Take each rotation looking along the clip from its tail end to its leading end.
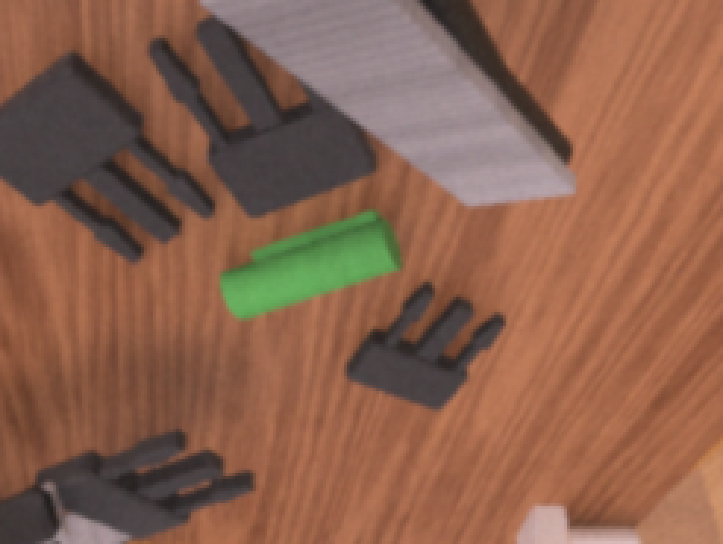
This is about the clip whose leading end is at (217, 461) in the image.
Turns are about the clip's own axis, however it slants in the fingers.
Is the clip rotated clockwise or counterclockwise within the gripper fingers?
Counterclockwise
